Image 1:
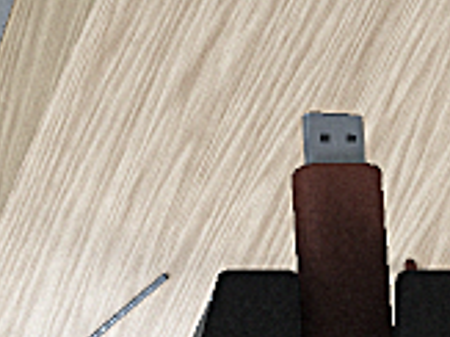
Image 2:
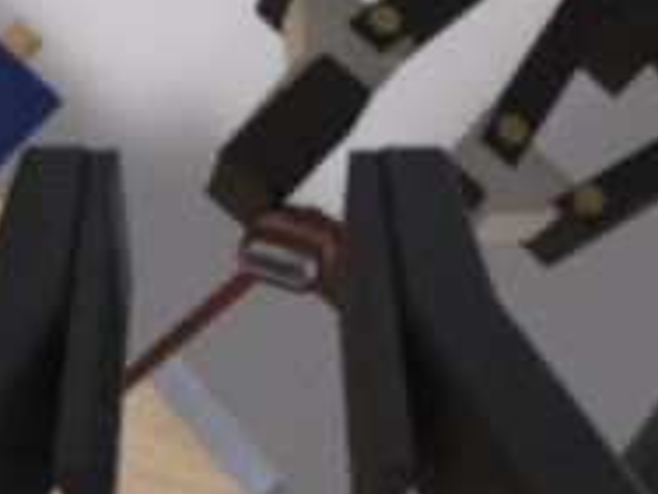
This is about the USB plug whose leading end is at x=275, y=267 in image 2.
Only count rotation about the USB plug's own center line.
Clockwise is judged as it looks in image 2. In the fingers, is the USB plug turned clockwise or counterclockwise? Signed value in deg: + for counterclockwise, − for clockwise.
+24
